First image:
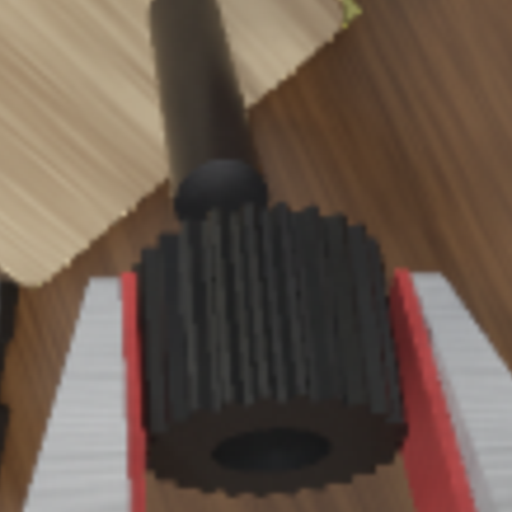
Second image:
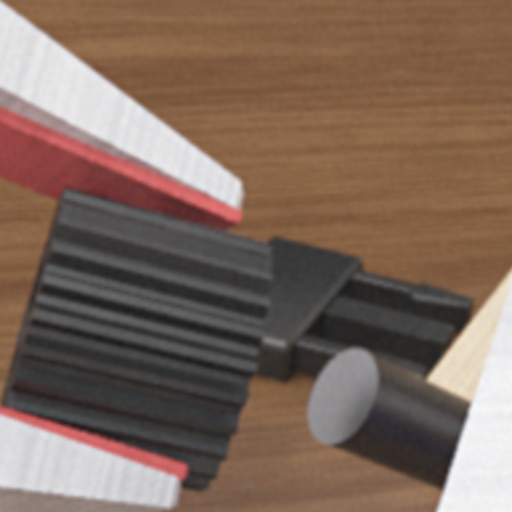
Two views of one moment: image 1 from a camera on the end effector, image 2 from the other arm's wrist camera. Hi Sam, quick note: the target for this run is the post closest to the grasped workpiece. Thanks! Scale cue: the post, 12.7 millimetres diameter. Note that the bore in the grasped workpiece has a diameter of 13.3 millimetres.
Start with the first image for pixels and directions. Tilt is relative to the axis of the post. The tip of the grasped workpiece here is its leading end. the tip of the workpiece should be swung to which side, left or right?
left
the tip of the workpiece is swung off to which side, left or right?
right
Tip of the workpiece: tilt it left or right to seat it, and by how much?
Left by 6°
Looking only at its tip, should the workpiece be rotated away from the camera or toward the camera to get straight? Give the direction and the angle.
Away from the camera, 24°
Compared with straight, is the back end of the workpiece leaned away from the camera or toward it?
Away from the camera
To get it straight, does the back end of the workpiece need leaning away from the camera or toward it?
Toward the camera
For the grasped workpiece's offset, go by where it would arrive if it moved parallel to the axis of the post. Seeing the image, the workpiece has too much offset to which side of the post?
The right
